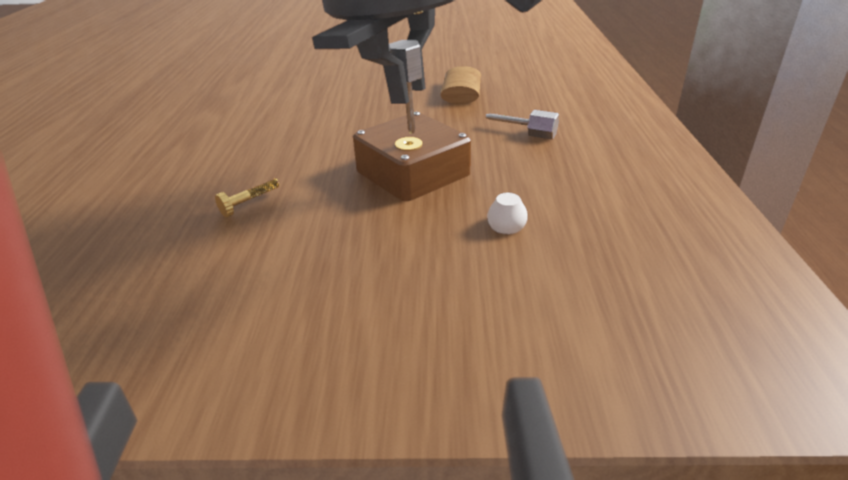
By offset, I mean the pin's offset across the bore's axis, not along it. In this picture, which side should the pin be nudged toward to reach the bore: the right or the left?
It should be nudged toward the left.
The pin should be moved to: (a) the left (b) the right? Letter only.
a
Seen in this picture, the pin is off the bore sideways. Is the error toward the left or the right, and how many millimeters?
Toward the right, 2.3 mm
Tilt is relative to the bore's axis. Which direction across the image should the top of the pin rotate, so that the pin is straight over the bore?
Right
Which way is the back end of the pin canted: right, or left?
It's canted left.
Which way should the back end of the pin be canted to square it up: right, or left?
It should be canted right.
